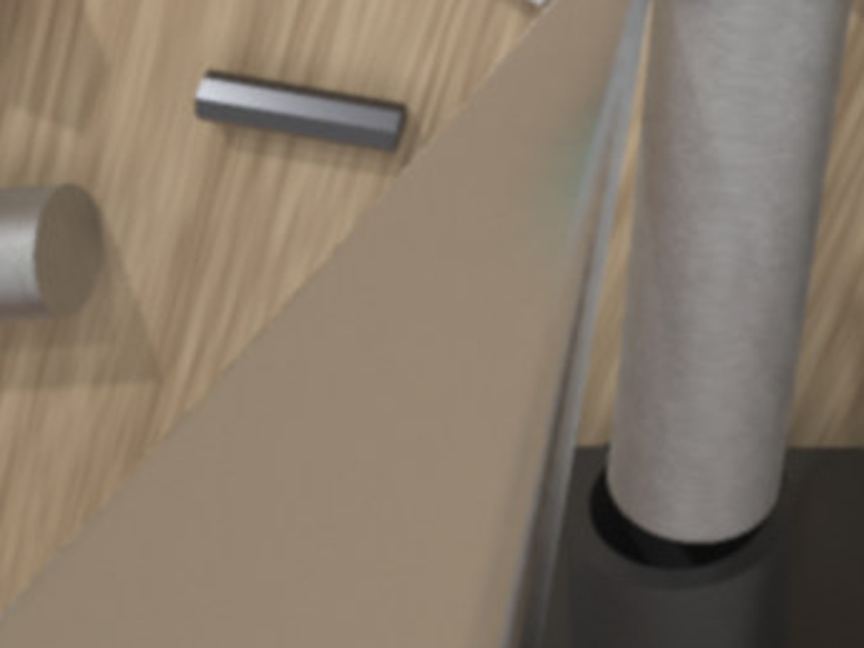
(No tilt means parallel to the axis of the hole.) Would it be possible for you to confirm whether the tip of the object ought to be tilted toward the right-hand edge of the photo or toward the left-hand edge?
It ought to be tilted toward the right-hand edge.
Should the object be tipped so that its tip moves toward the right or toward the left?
Its tip should move toward the right.
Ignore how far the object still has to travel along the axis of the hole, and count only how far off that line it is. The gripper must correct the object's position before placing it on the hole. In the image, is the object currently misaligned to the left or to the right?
To the right
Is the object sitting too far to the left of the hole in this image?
No
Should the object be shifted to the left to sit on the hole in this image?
Yes
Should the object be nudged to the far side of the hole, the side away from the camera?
Yes
